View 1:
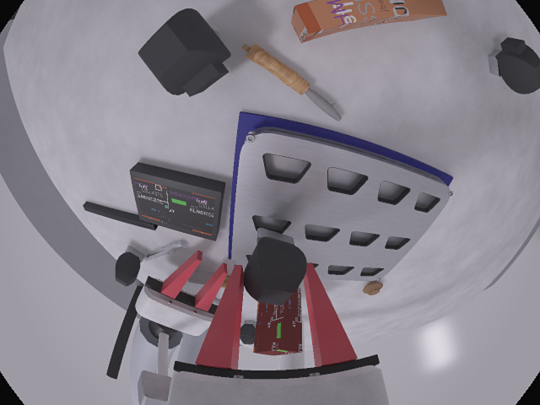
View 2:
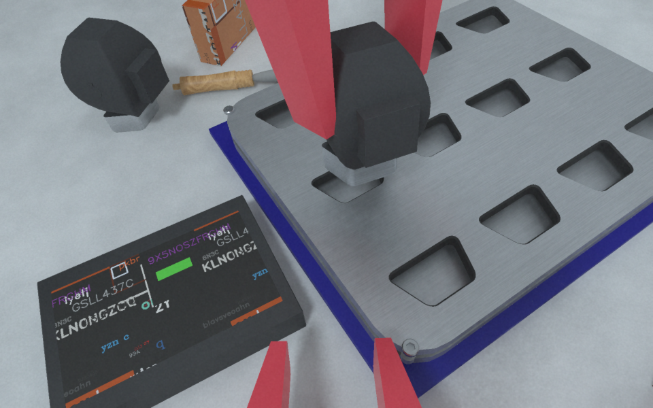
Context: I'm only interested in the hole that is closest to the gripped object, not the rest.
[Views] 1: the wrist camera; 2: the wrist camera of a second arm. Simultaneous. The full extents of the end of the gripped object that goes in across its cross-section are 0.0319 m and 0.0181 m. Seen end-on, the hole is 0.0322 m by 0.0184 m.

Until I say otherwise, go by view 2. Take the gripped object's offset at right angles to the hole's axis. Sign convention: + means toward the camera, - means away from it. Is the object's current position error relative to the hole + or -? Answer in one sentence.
The error is +.

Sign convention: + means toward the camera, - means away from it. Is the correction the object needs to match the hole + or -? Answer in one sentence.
The correction is -.

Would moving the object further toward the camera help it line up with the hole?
No

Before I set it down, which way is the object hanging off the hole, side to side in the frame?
Right

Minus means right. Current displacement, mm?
-5.8 mm

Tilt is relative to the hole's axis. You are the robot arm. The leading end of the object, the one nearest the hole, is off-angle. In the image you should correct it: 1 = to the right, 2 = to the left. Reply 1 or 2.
2

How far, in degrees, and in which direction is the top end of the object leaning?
3° to the left

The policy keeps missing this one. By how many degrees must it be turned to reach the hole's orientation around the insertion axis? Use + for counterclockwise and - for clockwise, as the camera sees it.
12°

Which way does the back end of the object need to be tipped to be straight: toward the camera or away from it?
The back end needs to be tipped toward the camera.

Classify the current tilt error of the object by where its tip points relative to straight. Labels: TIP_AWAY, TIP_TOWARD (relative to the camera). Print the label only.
TIP_TOWARD
